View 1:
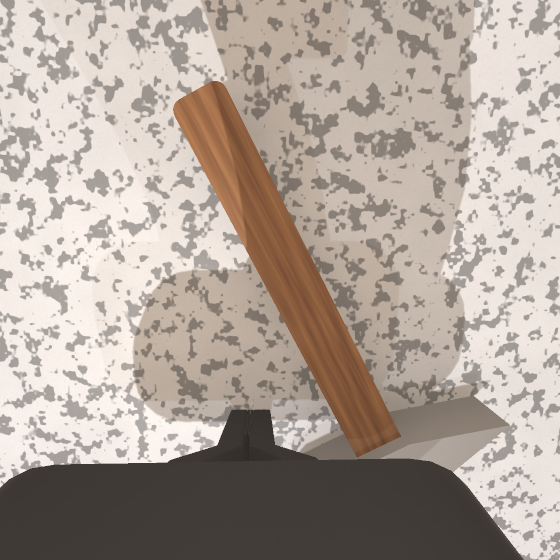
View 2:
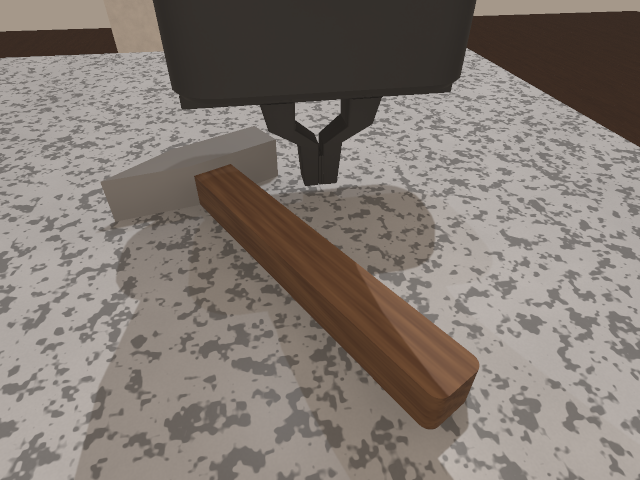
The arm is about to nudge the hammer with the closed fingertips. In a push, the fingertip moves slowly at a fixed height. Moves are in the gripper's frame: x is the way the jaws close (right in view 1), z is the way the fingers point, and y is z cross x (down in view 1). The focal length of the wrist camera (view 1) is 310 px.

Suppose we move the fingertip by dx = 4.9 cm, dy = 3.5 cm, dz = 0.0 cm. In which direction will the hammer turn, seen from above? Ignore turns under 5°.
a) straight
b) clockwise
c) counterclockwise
c

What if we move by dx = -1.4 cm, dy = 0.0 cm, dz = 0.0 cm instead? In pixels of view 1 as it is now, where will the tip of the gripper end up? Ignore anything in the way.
[218, 426]
